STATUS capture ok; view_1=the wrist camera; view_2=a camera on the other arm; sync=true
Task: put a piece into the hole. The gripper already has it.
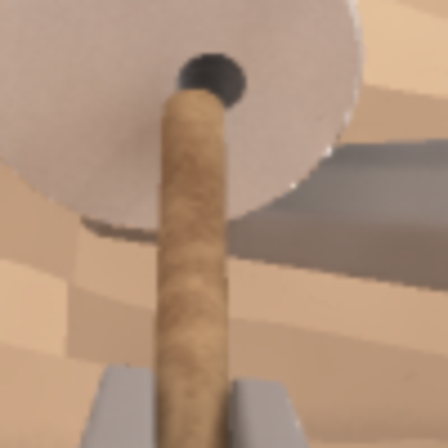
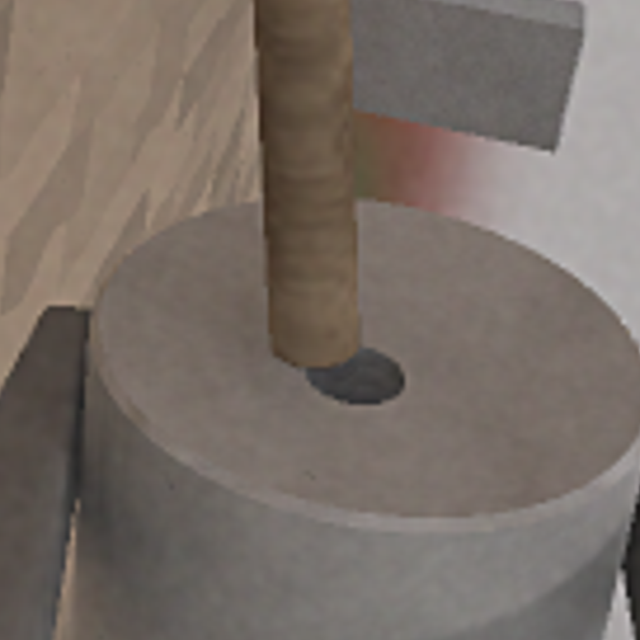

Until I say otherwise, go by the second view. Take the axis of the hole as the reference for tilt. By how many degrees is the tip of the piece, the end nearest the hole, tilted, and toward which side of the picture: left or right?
8° to the right

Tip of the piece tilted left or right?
Right

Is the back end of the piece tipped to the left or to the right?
left

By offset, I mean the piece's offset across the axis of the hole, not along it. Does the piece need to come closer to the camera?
Yes.

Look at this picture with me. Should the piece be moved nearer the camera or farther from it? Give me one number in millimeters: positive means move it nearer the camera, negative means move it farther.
+1 mm

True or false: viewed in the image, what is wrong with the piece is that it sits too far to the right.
False

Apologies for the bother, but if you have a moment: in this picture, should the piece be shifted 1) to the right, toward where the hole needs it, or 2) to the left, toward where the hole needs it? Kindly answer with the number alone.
1

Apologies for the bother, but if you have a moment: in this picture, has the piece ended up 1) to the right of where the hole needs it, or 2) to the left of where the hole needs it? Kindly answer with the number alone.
2
